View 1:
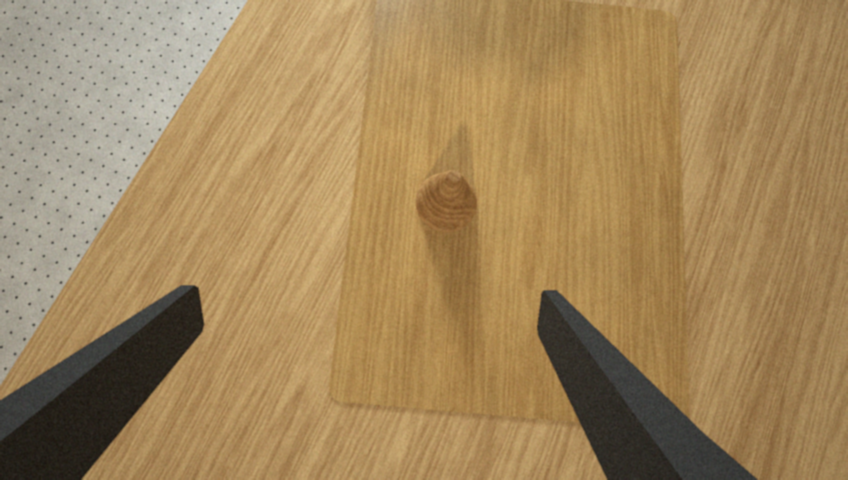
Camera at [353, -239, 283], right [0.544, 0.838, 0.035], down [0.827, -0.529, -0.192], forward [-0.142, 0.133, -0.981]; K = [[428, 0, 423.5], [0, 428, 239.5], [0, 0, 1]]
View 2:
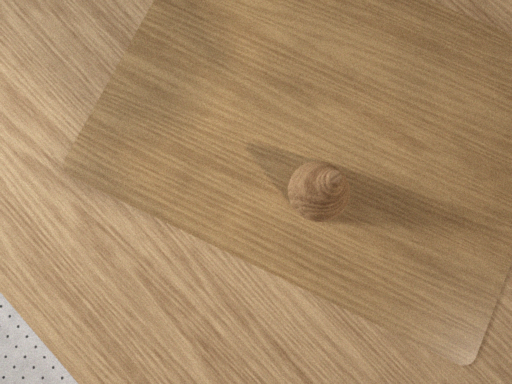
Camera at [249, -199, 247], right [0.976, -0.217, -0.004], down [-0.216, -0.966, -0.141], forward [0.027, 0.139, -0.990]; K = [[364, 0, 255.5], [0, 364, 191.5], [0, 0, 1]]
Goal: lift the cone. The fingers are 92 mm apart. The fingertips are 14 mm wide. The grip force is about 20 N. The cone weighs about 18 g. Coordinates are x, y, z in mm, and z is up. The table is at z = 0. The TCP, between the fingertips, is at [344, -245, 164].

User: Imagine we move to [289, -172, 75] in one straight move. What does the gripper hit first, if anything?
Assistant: Nothing
